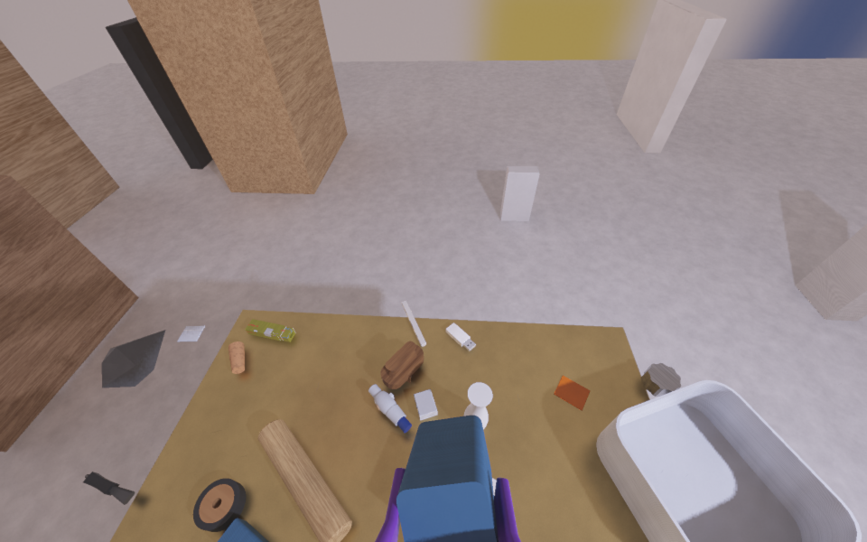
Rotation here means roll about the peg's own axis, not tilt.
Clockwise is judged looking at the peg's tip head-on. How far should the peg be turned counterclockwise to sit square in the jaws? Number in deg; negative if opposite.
15.3
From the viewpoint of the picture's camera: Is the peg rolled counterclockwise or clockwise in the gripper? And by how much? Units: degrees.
Counterclockwise, 15.3°
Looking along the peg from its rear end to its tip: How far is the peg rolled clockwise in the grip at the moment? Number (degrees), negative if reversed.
-15.3
